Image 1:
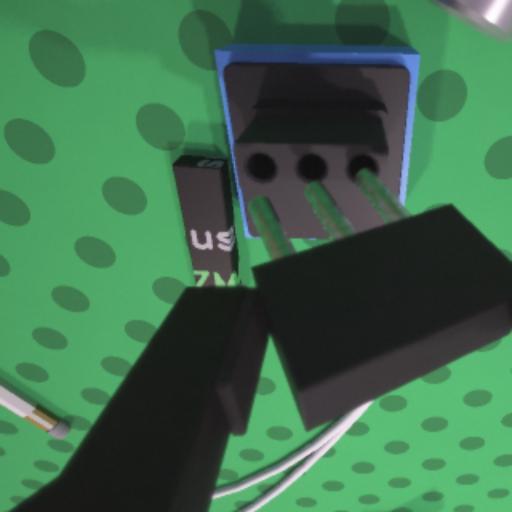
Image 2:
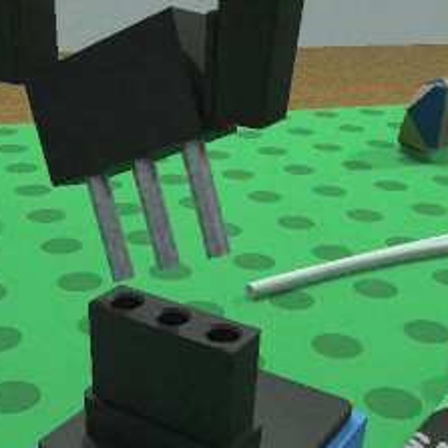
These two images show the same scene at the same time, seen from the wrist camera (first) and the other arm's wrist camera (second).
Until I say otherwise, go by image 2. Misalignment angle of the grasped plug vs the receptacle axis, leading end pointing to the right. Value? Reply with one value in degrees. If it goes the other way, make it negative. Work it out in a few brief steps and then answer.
Leading end at [170, 268]
30 mm back along its center line: [130, 116]
If it were straight, that would be at [171, 114]
The difference has a component of 42.6 px to the left
At about 5.38 px/mm, that's 42.6 / 5.38 = 7.9 mm
Its rear end leans asin(7.9 / 30) = 15° that way, so its leading end points to the right
So: 15

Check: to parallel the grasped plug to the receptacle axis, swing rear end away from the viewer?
No

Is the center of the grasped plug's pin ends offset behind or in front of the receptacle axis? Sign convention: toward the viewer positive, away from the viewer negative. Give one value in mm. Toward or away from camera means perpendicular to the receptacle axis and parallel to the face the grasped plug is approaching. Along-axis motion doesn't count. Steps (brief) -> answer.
Image 2: leading end at [170, 268], receptacle at [172, 316]
Image 1: leading end at [314, 190], receptacle at [311, 168]
Let g be the gap along the axis, d the offset away from image 2's camera, and s the offset to the right in image 2
s ≈ -0.6 mm
In image 2 it looks 9.4 mm out along the axis: 0.89 g + 0.46 d = 9.4
In image 1 it looks 1.6 mm across the axis (right is positive): 0.75 d - 0.66 s = 1.6
Solving: g = 9.7 mm, d = 1.6 mm
So: -1.6
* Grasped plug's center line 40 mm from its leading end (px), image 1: [413, 341]
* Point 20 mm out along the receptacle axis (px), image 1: [301, 209]
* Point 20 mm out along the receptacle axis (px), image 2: [173, 223]
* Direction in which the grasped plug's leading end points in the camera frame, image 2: [0.24, 0.96, 0.17]
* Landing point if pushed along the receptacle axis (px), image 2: [169, 312]
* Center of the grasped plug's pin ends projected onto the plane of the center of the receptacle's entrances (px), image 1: [317, 172]
